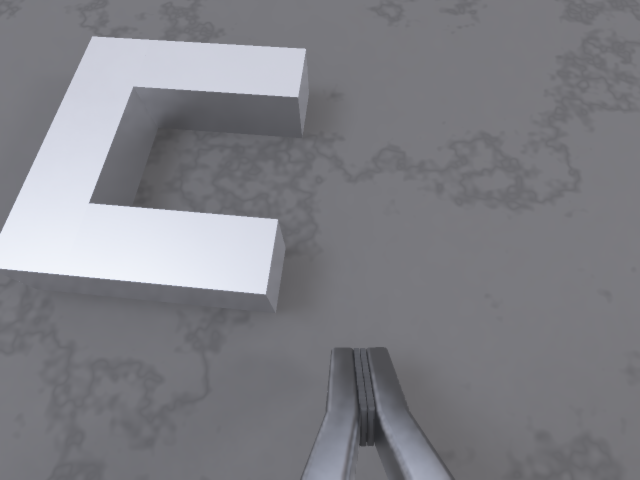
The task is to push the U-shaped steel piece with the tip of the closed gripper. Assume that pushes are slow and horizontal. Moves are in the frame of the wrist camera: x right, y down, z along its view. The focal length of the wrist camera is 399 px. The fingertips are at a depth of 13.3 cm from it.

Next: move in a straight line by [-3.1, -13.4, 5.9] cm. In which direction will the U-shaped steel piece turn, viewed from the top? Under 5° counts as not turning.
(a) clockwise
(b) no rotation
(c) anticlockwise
c
